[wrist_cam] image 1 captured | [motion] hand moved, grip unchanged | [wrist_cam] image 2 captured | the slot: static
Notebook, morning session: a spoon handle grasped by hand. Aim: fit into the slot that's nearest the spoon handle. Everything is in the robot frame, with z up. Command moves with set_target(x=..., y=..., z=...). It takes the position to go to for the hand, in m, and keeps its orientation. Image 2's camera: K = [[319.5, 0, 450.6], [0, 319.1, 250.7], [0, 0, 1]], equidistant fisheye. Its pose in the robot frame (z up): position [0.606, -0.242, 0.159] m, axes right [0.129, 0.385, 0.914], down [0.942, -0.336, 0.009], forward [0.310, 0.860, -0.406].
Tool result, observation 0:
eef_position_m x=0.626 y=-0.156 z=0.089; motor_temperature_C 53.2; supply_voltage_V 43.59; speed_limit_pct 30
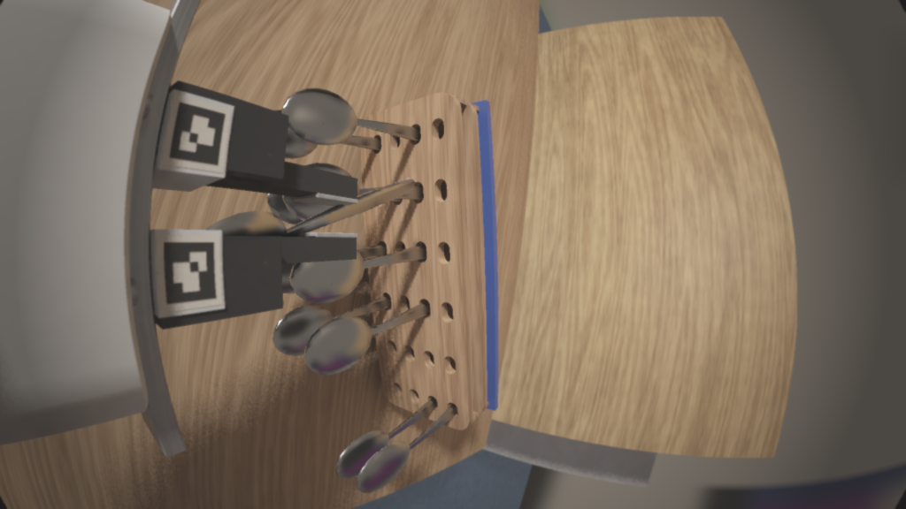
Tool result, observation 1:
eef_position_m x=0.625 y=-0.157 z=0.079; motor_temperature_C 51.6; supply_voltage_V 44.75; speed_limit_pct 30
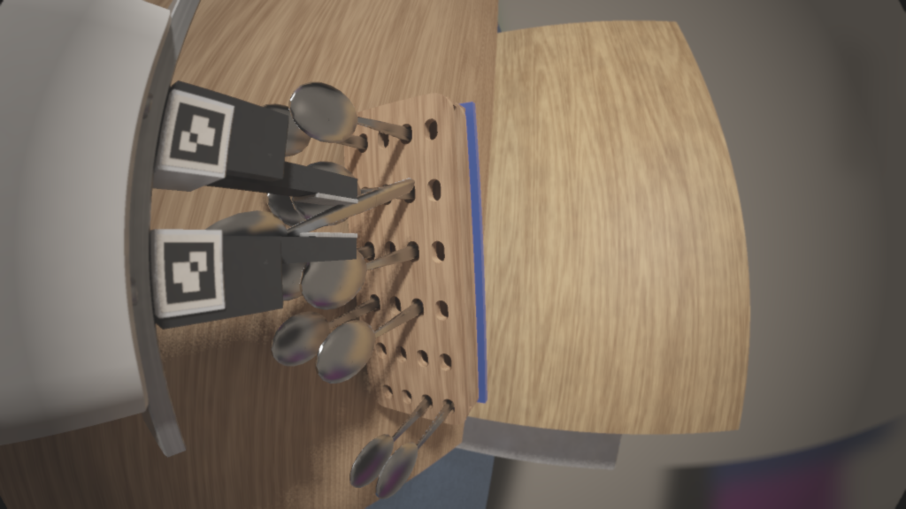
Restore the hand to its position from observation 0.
set_target(x=0.626, y=-0.156, z=0.089)

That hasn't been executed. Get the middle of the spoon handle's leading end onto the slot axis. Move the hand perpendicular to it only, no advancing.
set_target(x=0.628, y=-0.157, z=0.079)
